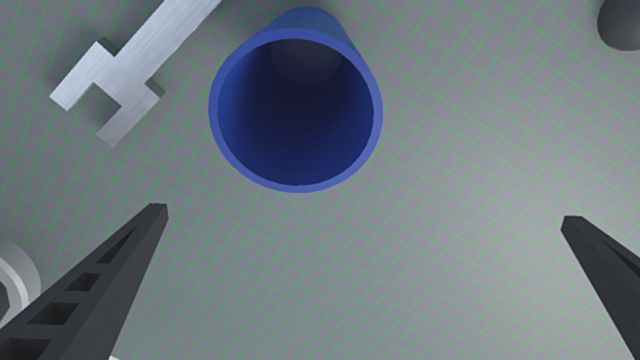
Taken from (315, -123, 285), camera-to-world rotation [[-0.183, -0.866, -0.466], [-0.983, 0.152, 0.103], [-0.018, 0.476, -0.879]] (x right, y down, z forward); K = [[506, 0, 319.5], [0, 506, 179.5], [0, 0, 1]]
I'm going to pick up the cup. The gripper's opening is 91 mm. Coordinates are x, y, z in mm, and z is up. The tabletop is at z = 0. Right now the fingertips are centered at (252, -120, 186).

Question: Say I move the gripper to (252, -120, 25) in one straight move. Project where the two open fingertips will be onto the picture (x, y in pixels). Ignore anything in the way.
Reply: (256, 43) and (435, 48)

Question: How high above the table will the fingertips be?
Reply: 25 mm

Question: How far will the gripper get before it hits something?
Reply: About 82 mm
